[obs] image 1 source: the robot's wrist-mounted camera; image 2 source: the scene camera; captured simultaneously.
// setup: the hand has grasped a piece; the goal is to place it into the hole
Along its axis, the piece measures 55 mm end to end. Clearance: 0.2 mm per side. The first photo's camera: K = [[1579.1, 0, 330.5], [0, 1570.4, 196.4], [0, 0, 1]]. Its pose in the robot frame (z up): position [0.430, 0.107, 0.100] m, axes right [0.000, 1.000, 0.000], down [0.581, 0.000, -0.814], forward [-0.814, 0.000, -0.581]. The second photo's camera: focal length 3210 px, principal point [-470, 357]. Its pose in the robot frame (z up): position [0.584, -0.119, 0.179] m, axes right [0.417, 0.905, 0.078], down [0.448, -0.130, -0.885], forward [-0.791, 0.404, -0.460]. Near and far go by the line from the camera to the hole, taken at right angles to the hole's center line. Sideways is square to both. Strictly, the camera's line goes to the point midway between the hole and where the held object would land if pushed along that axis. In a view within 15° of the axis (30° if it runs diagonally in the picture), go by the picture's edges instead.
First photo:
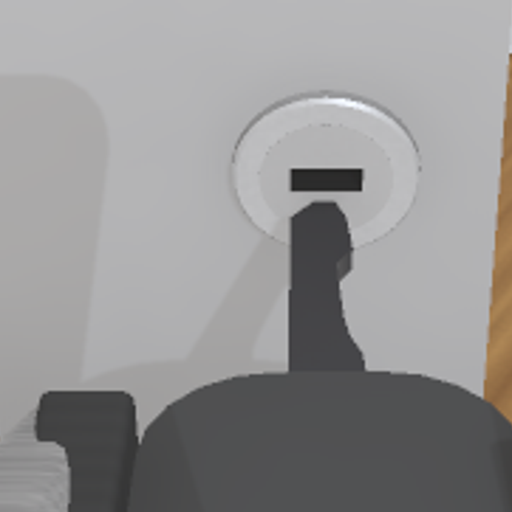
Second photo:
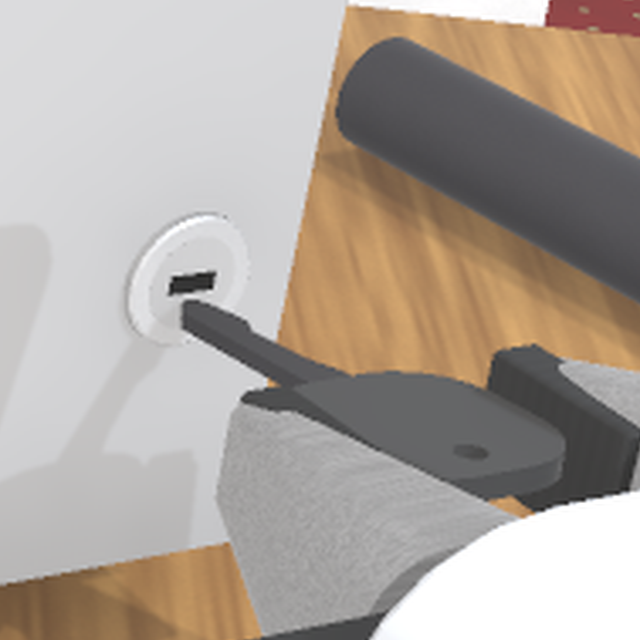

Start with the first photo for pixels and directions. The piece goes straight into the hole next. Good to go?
No. Tilt the piece's back end 6° to the far side, pivoting on its tip. Shift the piece 3.2 mm to the near side. Then guide it straight in.
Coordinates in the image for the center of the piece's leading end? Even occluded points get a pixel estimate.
[324, 210]
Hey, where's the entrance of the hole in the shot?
[326, 180]
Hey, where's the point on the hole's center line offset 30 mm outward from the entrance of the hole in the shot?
[325, 408]
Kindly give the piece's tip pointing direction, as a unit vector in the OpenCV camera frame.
[-0.01, -0.49, 0.87]
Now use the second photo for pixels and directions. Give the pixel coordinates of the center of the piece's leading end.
[187, 308]
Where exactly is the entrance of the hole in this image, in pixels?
[192, 283]
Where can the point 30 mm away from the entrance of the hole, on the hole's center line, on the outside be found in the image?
[349, 398]
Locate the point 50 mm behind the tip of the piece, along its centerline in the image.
[474, 468]
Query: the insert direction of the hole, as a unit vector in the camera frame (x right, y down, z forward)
[-0.42, -0.45, 0.79]
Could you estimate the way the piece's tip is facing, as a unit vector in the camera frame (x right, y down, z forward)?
[-0.44, -0.35, 0.83]
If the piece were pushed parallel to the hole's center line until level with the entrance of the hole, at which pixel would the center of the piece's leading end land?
[186, 307]
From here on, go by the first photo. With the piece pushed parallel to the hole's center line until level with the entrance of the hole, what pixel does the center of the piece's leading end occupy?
[324, 208]
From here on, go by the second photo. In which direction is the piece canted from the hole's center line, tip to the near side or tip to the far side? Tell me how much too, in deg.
Far side, 3°
